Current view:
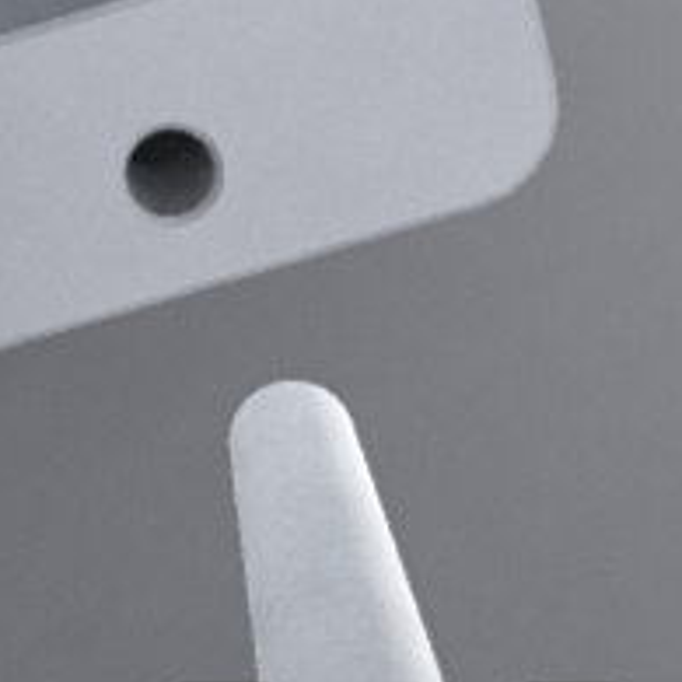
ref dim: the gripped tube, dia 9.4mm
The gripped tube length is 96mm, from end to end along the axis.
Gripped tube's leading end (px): (291, 441)
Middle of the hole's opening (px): (170, 174)
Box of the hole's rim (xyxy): [125, 129, 215, 218]
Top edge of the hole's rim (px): (171, 129)
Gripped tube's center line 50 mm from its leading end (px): (343, 661)
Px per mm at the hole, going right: 9.5
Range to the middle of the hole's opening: 24.4 cm

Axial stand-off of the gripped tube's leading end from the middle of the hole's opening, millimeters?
Can't tell exactly from nearly end-on: roughly 62 to 87 mm. A look from the side would help.
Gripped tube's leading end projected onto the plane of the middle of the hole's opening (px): (203, 222)

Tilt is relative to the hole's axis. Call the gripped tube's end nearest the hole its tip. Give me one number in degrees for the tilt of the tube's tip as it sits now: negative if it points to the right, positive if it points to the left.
-4.2°

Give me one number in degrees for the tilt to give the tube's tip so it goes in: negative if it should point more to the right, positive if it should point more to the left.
+4.2°

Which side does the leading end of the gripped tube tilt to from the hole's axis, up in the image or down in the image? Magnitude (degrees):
Down, 4.8 degrees

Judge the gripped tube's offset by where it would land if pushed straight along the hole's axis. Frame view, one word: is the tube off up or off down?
down

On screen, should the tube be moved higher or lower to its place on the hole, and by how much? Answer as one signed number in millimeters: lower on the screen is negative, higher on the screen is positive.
+5.2 mm
